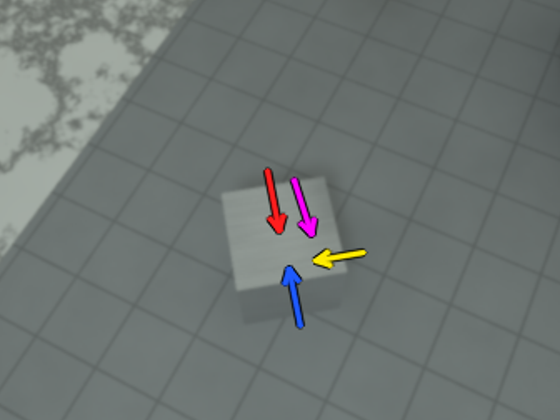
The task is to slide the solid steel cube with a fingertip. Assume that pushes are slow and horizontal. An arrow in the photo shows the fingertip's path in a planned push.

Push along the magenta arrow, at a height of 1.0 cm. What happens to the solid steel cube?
It slides, and turns clockwise by about 15° (seen from above).
